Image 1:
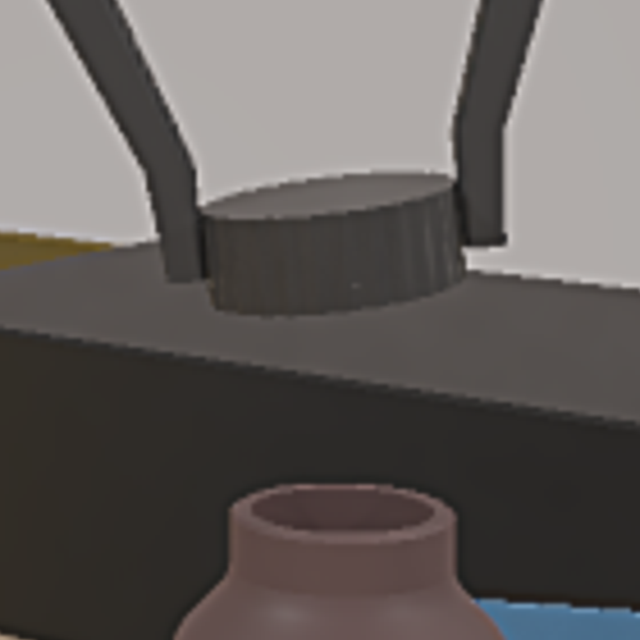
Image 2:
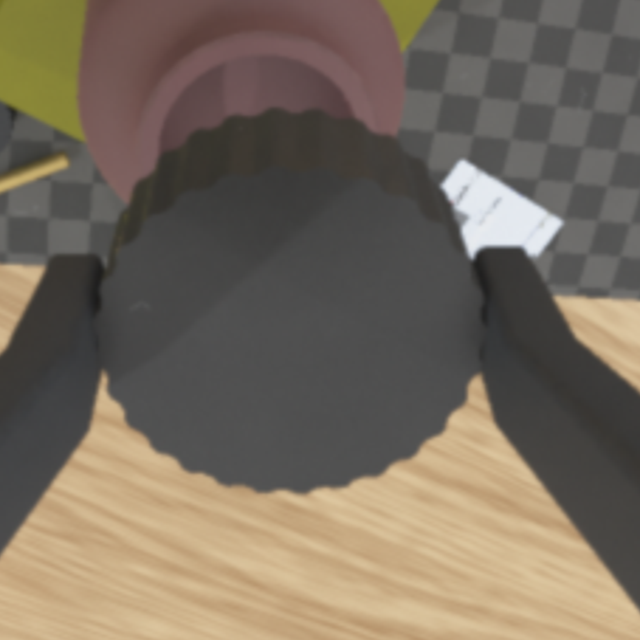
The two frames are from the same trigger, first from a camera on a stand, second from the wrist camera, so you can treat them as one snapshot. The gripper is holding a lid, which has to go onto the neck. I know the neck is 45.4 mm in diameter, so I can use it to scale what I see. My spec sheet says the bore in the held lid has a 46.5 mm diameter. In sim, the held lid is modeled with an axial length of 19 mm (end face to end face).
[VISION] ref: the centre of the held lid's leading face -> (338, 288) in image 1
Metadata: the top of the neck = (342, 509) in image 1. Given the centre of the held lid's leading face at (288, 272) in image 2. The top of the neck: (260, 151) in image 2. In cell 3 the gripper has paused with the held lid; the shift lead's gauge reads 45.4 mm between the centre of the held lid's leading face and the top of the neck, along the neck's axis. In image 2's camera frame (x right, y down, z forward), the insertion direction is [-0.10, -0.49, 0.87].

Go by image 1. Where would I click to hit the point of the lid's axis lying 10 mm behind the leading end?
(332, 239)
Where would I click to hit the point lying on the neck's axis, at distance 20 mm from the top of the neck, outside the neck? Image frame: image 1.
(343, 413)
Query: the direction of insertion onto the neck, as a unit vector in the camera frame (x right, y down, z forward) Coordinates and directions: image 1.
[0.00, 0.99, 0.17]
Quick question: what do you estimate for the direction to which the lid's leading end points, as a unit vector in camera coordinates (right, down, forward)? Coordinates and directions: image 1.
[0.13, 0.98, 0.16]
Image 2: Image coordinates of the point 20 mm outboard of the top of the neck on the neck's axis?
(274, 198)
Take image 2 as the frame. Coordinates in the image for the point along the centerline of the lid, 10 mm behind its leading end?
(289, 309)
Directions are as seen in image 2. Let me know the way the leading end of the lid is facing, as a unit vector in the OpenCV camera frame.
[0.02, -0.50, 0.86]
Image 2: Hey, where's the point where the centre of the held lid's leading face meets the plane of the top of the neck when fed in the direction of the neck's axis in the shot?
(253, 150)
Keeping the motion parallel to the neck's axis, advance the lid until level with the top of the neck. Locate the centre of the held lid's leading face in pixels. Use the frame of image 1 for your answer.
(335, 509)
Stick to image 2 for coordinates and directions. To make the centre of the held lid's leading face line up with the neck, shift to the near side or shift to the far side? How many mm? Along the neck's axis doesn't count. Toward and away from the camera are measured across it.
0.6 mm to the far side
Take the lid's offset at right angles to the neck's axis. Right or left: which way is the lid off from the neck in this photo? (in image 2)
It's off to the left.
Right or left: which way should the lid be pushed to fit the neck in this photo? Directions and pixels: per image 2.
It should be pushed to the right.
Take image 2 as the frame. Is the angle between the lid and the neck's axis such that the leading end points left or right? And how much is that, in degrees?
7° right
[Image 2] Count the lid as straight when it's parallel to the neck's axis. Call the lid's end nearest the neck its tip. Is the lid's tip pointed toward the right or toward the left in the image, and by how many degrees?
Toward the right, 7°
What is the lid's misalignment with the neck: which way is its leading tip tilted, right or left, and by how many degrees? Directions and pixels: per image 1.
Right, 7 degrees
